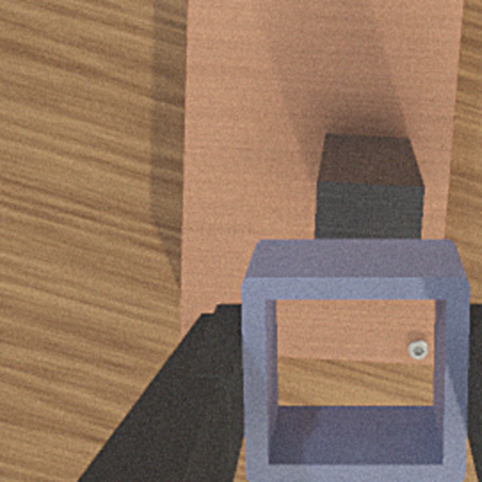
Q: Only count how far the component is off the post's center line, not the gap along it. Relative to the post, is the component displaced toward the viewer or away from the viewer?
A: Away from the viewer
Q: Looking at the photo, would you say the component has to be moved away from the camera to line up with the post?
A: No
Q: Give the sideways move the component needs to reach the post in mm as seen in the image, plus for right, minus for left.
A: +3.0 mm
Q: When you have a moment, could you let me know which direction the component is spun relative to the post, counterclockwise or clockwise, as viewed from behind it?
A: Counterclockwise
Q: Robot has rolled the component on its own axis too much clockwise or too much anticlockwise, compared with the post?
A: anticlockwise
